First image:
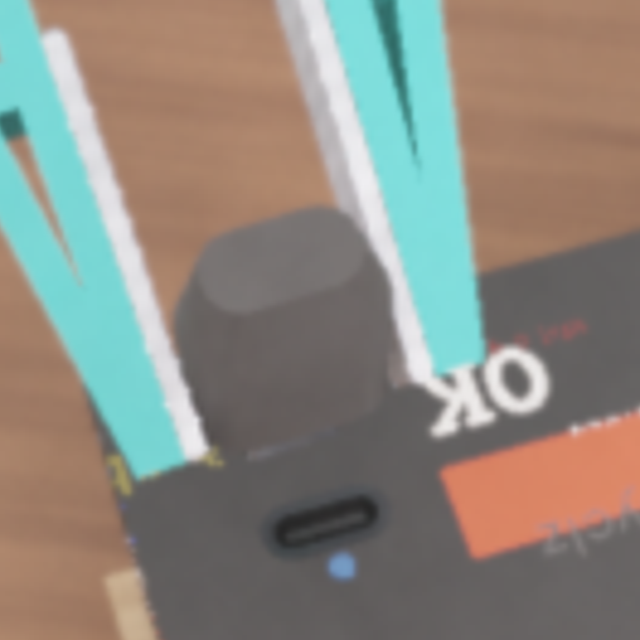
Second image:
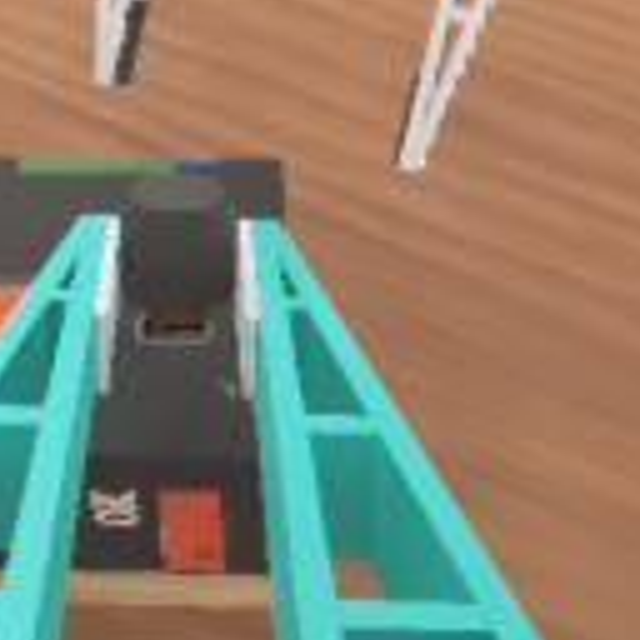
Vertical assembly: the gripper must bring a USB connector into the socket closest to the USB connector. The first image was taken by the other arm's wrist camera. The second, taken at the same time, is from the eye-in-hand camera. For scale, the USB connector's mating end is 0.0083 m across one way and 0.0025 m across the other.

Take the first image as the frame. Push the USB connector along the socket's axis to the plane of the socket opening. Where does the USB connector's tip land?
[294, 491]

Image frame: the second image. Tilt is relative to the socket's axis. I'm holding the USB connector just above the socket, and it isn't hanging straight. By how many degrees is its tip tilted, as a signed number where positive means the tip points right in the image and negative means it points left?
-1.8°

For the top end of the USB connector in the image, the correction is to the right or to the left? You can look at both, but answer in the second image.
left

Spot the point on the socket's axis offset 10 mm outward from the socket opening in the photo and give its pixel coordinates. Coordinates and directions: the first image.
[323, 456]

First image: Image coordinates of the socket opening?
[326, 522]

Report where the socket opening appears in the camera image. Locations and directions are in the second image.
[173, 328]

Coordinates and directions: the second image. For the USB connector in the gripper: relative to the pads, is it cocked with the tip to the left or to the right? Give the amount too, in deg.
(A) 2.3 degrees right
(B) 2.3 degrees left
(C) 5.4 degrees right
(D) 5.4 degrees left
A

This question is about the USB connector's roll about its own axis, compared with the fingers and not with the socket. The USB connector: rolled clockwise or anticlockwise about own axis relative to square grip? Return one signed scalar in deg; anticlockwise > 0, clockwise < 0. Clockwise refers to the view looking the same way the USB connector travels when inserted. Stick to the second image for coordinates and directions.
-0.1

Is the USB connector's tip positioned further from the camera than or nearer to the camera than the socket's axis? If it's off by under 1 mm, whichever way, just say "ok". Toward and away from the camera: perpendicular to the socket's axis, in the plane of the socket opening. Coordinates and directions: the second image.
Nearer

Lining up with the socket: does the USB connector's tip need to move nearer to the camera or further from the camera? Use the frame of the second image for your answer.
Further

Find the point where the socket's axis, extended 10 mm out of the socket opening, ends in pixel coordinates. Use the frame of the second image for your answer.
[169, 288]

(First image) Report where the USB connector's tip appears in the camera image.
[290, 433]

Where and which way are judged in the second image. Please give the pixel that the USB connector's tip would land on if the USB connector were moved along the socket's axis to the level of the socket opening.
[183, 351]

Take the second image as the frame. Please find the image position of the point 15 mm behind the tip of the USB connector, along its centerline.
[178, 242]

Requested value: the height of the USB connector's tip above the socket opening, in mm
8.5 mm

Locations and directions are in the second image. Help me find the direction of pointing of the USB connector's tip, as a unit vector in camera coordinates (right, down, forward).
[0.02, 0.76, 0.65]

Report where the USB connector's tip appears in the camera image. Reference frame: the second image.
[180, 318]

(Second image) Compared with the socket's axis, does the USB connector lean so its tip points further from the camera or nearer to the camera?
Nearer

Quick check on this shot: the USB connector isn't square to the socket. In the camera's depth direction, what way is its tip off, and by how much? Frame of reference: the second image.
Toward the camera, 6.2°

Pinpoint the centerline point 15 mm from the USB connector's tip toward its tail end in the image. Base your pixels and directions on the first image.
[285, 334]

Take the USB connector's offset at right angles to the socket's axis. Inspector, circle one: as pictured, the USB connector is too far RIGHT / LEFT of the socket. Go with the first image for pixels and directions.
Left

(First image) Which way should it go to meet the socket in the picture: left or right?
Right
